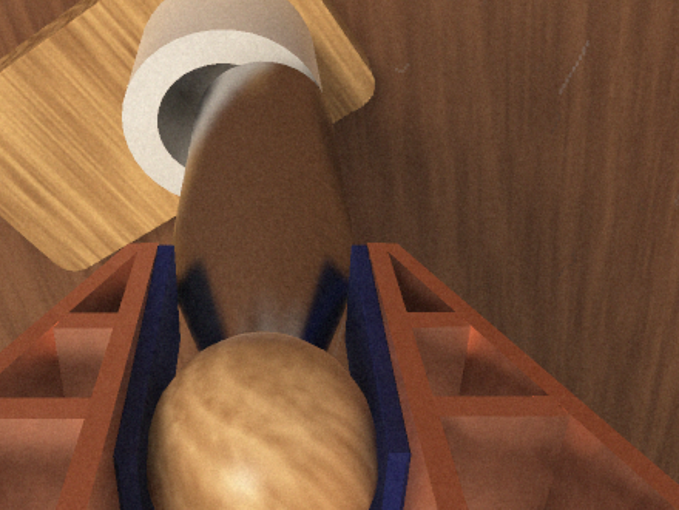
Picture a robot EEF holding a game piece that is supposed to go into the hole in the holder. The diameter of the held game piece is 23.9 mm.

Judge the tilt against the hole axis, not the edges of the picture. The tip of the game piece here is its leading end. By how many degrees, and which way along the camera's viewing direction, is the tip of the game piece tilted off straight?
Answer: 4° away from the camera
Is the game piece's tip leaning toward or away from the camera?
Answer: It's leaning away from the camera.
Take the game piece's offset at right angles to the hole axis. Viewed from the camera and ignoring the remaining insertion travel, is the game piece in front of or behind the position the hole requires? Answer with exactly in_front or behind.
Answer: in_front
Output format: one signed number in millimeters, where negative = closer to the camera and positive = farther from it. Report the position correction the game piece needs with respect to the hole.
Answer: 2.8
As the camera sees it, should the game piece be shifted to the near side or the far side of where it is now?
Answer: the far side
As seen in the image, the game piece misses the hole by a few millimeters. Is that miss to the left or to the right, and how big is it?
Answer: To the right, 6.9 mm
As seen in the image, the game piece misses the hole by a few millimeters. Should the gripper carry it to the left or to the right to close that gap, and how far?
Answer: To the left, 6.9 mm
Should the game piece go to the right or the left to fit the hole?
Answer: It should go to the left.
